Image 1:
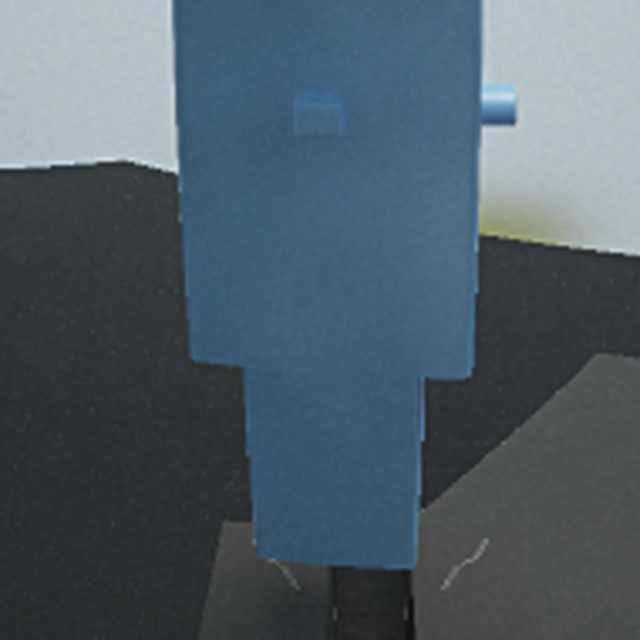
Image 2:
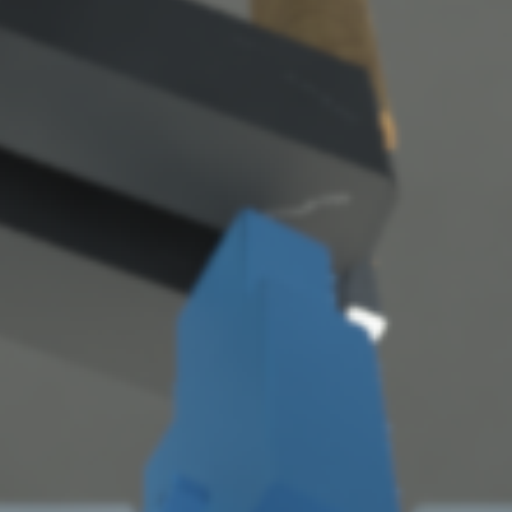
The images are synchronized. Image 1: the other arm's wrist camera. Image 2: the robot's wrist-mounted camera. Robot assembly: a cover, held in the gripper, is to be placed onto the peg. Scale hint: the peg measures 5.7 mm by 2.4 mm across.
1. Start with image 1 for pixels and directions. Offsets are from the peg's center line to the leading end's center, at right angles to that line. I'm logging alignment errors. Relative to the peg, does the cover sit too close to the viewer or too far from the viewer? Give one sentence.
It sits too close to the viewer.
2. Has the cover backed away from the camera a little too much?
No
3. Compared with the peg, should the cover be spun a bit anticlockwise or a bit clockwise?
anticlockwise
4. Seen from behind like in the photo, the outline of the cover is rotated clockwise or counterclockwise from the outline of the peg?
clockwise
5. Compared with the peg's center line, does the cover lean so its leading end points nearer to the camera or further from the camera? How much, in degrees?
0 degrees
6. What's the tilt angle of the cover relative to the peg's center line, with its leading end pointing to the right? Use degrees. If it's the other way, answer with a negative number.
0
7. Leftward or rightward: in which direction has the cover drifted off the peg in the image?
Leftward
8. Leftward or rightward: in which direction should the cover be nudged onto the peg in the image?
Rightward
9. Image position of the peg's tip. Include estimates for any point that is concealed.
(370, 464)
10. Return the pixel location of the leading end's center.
(340, 535)
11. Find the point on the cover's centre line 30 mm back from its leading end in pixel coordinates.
(334, 125)
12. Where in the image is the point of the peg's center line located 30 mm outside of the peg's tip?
(370, 87)
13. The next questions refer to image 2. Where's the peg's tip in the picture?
(351, 350)
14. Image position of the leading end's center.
(252, 285)
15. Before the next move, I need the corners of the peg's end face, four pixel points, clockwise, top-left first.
(351, 309), (384, 321), (350, 390), (318, 378)
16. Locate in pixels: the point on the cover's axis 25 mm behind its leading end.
(261, 473)
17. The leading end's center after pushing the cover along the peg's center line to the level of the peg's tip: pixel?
(252, 284)
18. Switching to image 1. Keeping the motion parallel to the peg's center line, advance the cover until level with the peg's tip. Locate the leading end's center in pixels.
(340, 536)
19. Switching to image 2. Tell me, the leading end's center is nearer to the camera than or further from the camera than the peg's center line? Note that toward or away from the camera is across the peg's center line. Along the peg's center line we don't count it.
Nearer
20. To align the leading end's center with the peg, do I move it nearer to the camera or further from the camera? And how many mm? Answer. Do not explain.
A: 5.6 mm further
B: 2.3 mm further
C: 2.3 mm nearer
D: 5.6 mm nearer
A
